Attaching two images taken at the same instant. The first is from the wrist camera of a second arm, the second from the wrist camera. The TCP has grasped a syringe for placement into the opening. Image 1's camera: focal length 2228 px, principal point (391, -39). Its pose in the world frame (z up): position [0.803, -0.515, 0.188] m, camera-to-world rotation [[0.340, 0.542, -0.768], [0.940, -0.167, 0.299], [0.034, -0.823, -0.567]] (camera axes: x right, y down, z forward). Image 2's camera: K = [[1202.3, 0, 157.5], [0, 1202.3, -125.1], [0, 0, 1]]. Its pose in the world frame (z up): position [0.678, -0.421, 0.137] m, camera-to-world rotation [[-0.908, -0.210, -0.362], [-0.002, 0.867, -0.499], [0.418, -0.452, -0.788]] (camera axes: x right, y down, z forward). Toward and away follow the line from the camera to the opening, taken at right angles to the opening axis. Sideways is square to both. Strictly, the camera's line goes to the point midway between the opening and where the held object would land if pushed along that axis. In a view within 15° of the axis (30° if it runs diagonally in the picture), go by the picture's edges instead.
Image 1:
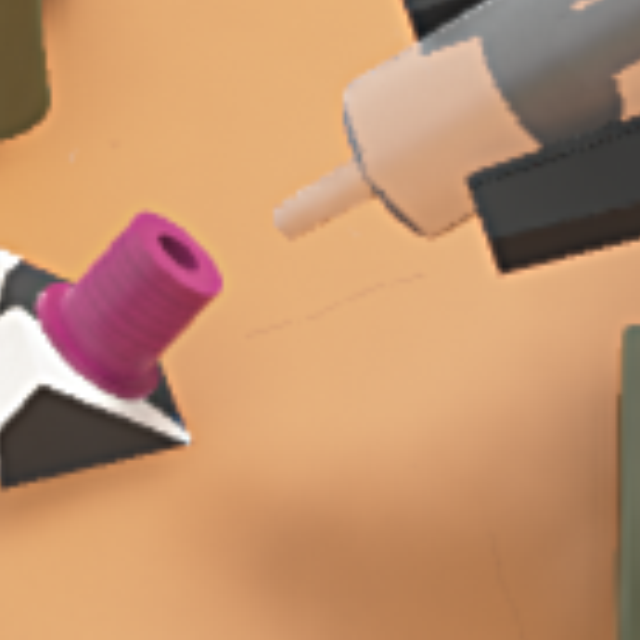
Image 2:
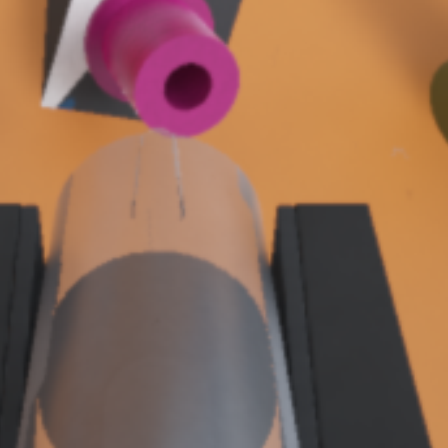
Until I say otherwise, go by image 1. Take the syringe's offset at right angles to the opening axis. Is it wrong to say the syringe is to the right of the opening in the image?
No

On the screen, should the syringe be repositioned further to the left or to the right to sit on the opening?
It should be repositioned further to the left.

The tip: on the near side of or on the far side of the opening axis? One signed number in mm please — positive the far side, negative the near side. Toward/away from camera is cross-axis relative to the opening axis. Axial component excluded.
-4.3

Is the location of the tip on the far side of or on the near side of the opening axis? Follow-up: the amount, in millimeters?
near side, 4.3 mm

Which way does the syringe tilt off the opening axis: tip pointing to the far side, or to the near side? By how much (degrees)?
far side, 10.2°

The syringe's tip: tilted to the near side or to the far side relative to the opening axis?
far side

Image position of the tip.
(284, 223)

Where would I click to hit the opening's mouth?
(179, 252)

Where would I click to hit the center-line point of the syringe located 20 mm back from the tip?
(429, 139)

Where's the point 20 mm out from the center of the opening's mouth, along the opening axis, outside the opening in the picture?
(294, 127)

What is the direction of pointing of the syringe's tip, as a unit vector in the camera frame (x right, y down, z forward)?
[-0.78, 0.49, 0.38]

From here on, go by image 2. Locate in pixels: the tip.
(157, 145)

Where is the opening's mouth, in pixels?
(187, 87)

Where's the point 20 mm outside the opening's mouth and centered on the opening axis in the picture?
(254, 169)

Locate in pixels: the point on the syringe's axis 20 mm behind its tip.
(157, 254)

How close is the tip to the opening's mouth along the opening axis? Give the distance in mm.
12.5 mm

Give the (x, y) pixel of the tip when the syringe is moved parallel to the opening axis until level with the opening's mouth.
(123, 94)

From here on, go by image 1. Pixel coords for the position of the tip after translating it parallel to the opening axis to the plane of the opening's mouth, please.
(211, 302)
